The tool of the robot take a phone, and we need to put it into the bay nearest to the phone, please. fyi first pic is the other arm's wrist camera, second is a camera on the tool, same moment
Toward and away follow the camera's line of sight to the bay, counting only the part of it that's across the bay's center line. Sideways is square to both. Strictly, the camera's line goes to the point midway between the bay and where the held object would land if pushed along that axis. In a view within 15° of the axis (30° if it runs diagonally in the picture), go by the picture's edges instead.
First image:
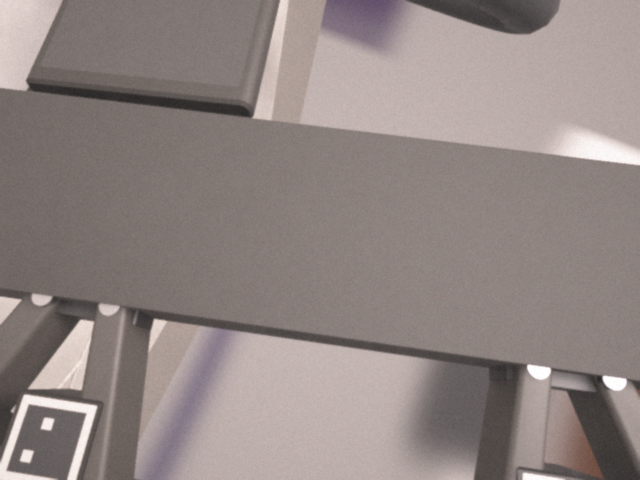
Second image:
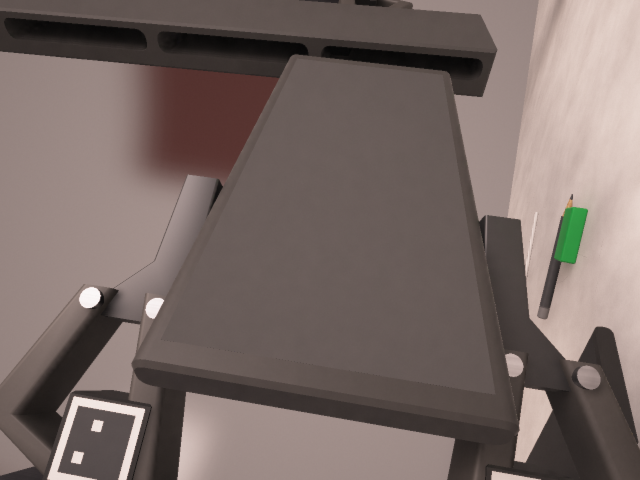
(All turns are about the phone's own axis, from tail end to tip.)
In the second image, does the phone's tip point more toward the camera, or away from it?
away
